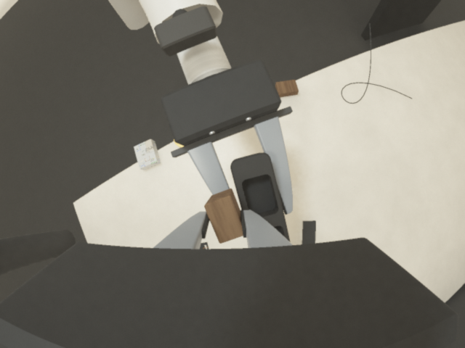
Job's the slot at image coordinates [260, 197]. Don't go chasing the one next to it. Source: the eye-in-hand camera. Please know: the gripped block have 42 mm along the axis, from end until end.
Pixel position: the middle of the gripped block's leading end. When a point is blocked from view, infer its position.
(227, 207)

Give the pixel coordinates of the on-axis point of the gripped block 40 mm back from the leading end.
(225, 219)

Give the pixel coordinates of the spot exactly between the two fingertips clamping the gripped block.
(225, 213)

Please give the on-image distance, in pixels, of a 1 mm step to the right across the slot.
1.2

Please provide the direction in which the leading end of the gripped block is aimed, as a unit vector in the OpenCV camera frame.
[0.02, -0.06, 1.00]

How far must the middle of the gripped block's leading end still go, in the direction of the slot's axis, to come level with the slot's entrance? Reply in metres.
Unclear from nearly end-on: roughly 0.000 to 0.006 m. A side view would help.

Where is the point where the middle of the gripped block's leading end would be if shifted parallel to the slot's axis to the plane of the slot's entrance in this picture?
(227, 206)

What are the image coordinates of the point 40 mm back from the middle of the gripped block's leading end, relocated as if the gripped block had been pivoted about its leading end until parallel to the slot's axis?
(225, 221)

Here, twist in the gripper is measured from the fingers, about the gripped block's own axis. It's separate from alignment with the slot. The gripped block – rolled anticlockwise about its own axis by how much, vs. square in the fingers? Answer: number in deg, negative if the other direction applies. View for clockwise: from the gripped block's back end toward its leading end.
19

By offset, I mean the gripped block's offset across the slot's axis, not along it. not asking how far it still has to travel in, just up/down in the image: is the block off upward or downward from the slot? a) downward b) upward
a

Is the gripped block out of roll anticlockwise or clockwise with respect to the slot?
anticlockwise

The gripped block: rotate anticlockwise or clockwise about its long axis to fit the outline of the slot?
clockwise

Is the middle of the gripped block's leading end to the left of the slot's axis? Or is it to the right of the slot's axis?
left
